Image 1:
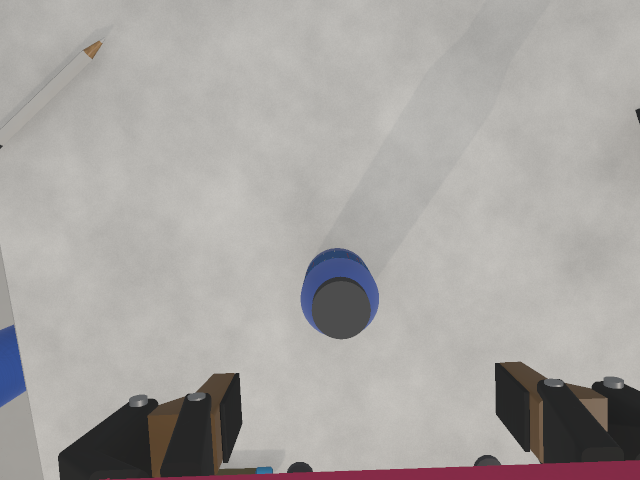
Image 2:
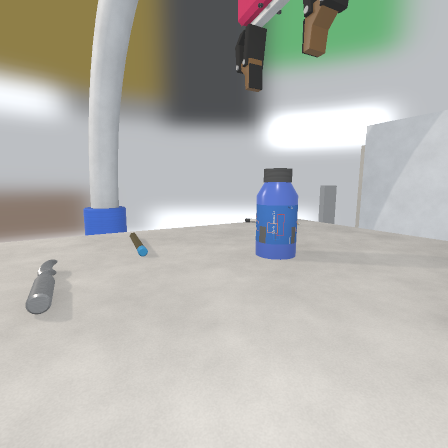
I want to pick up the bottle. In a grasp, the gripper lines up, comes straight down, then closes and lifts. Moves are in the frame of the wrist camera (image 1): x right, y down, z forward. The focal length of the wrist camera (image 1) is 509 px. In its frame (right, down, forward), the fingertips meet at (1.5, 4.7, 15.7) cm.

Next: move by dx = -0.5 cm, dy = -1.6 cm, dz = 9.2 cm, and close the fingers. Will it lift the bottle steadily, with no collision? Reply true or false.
true

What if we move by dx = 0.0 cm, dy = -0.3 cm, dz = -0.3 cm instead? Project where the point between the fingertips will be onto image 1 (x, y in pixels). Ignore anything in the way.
(368, 387)
